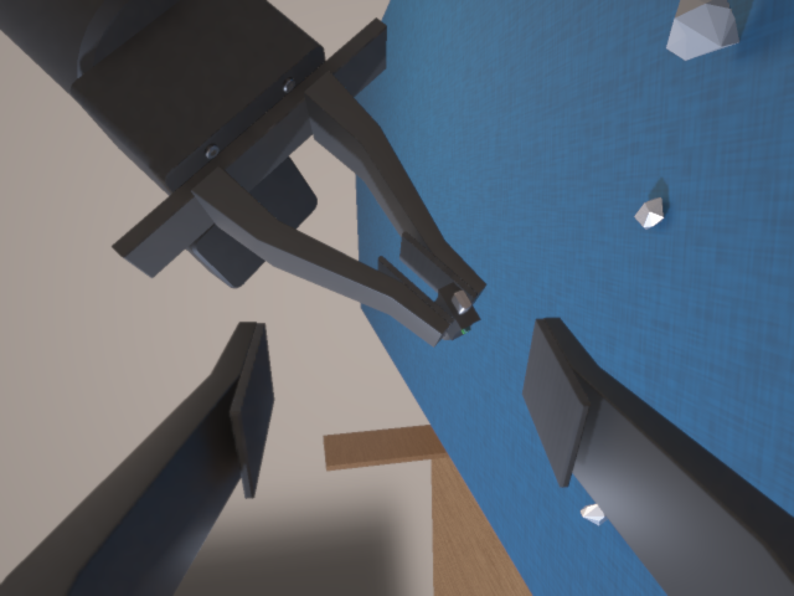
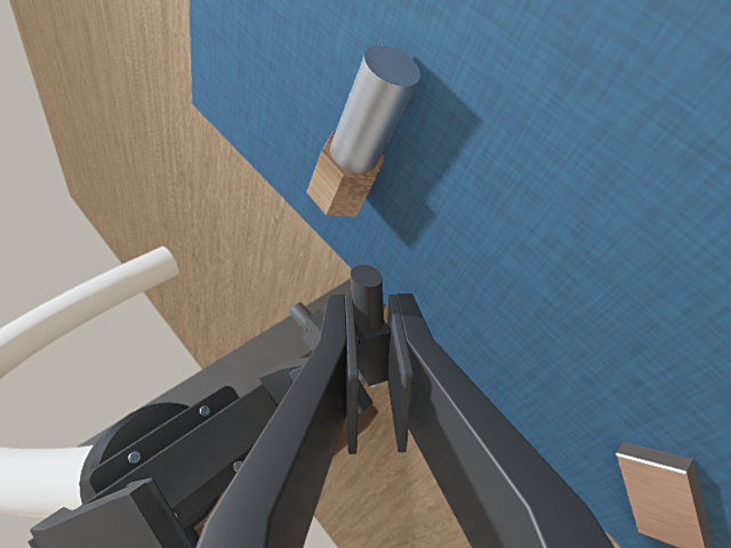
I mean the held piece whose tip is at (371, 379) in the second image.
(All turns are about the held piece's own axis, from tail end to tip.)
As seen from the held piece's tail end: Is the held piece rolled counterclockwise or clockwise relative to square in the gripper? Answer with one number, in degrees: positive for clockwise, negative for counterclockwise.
-19
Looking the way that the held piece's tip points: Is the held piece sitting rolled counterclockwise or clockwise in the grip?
Counterclockwise
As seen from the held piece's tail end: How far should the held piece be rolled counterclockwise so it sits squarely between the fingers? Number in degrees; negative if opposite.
-19
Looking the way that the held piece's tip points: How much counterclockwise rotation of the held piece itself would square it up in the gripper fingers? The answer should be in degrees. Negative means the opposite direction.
-19
